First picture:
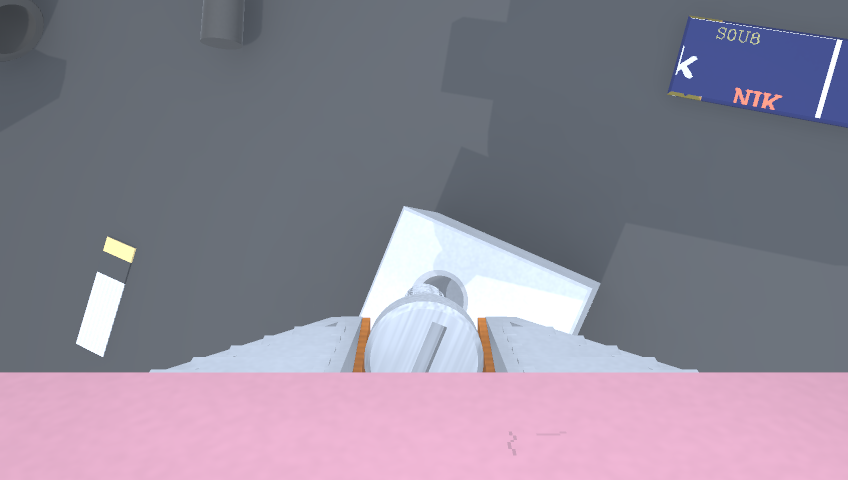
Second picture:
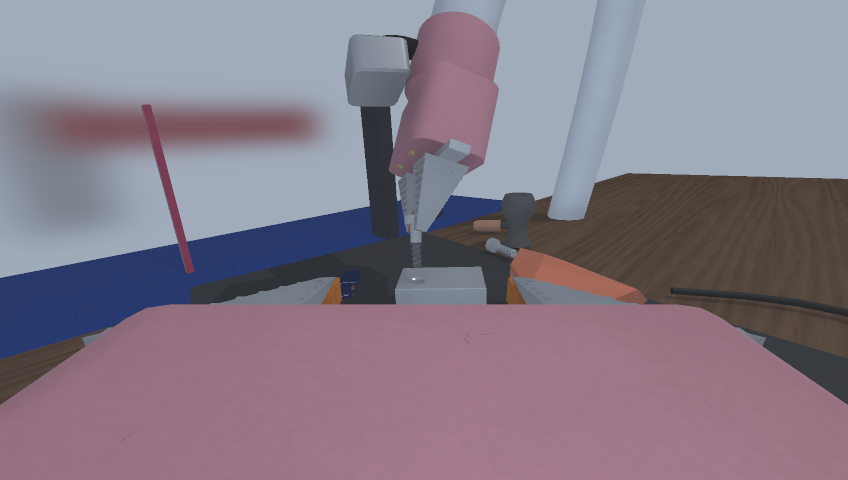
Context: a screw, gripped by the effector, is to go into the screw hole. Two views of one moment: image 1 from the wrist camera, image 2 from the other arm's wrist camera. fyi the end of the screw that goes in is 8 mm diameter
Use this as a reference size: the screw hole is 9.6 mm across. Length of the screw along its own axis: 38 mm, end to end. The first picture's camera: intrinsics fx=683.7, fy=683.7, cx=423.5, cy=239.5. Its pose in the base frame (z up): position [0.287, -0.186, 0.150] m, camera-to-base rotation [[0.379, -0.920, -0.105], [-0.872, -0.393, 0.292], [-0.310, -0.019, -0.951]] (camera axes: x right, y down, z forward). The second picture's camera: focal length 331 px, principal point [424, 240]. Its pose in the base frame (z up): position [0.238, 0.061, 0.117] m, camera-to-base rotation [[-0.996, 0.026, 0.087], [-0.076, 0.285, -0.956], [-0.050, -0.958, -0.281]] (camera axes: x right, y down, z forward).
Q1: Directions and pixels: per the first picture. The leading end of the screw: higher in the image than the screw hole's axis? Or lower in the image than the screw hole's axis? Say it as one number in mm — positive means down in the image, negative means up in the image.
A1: 0

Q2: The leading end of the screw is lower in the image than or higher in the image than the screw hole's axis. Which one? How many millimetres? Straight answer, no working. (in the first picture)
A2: 0 mm

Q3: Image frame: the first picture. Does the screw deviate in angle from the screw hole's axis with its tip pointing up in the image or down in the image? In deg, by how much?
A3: Up, 11°

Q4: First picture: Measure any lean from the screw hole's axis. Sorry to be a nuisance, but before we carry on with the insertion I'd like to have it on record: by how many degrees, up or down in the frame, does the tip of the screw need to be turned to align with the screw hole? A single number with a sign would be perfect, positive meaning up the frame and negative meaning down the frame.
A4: -11°

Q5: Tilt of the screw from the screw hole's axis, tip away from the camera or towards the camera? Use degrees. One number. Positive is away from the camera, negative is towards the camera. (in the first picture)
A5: +16

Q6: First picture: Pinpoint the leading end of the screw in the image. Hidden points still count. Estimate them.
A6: [424, 304]

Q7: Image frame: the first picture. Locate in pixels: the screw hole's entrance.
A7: [438, 300]

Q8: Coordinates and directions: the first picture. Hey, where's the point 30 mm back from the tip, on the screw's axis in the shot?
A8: [424, 346]

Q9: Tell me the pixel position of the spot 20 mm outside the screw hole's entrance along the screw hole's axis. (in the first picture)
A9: [403, 308]

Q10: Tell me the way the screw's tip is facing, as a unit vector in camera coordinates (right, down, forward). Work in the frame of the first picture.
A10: [0.00, -0.10, 1.00]

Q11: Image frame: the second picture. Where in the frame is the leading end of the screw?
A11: [417, 268]

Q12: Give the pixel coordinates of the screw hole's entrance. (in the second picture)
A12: [417, 280]

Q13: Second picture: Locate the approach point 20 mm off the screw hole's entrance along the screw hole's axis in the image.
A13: [416, 253]

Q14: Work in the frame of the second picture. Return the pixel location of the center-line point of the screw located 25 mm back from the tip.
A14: [415, 233]

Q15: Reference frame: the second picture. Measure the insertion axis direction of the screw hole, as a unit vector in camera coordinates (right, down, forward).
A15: [0.05, 0.96, 0.28]

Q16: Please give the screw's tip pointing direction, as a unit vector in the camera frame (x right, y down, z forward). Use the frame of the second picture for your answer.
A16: [0.04, 1.00, -0.05]

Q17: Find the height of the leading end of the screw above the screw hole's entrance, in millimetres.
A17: 9 mm

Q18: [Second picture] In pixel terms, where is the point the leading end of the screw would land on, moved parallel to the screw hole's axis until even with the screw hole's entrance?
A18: [417, 280]

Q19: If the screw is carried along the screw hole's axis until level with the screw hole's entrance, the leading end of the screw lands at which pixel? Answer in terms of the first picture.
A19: [438, 301]
